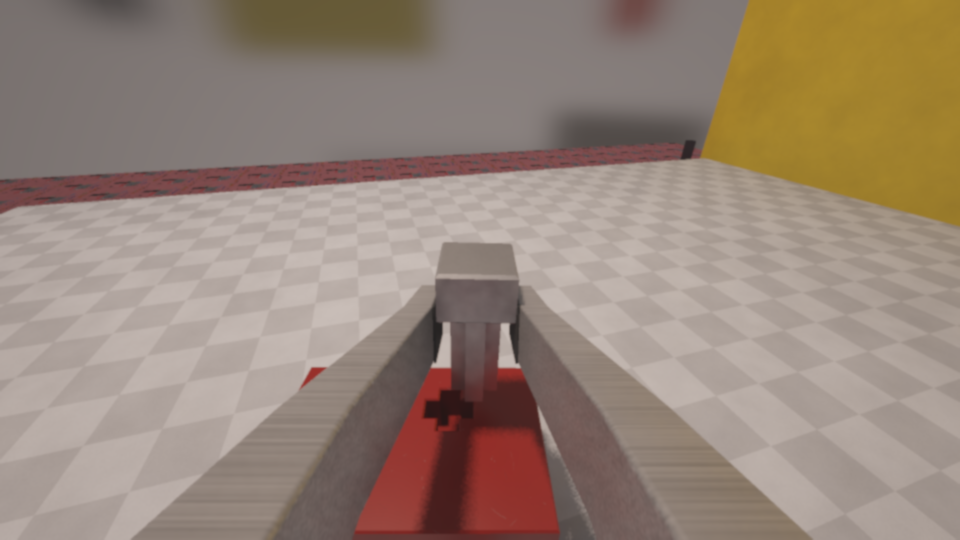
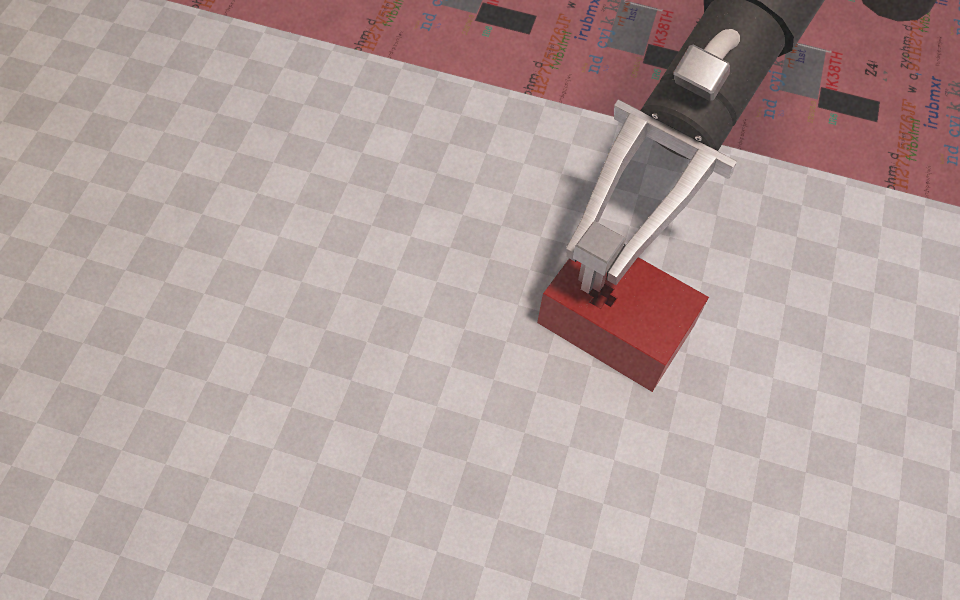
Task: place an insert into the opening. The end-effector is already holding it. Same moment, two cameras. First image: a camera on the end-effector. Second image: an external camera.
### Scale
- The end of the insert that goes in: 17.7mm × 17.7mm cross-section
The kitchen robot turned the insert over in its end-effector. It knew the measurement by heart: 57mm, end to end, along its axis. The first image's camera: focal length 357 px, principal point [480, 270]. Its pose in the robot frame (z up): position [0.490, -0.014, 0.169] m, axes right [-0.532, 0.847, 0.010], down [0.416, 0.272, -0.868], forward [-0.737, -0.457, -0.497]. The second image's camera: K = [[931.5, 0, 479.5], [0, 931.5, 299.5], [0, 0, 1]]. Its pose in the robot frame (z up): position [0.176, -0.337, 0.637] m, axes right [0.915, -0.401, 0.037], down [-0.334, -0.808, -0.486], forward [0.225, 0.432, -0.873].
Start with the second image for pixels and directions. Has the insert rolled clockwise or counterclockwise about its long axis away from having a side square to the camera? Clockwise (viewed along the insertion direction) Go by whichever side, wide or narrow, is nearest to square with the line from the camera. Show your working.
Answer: Across its leading end, its midline runs from [580, 277] to [600, 288]
Square to the camera, that would run from [579, 280] to [602, 285]
So it's rolled about 19° clockwise
Answer: Clockwise

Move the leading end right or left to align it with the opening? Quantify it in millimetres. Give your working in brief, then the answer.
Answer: Leading end at [590, 283], opening at [602, 295]
Gap along the axis ≈ 11.2 mm
Pushed straight in, it lands at [588, 290]
Its miss has a component of 14.2 px left
Scale that way ≈ 1.38 px/mm
Offset = 14.2 / 1.38 = 10.3 mm
Answer: 10.3 mm right

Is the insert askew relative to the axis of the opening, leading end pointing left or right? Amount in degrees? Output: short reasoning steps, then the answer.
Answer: Leading end at [590, 283]
50 mm back along its center line: [599, 246]
If it were straight, that would be at [601, 245]
The difference has a component of 1.6 px left
At about 1.49 px/mm, that's 1.6 / 1.49 = 1.1 mm
Its rear end leans asin(1.1 / 50) = 1° that way, so its leading end points right
Answer: 1 degree right
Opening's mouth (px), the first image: [449, 408]
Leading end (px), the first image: [473, 384]
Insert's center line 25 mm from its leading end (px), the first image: [475, 334]
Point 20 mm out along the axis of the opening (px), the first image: [447, 372]
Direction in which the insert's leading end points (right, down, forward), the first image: [-0.03, 0.88, 0.48]
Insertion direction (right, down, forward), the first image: [-0.01, 0.87, 0.50]
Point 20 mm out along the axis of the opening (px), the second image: [606, 281]
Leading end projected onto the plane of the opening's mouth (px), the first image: [473, 403]

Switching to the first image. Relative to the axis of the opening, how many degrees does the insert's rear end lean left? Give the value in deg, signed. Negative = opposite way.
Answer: -1
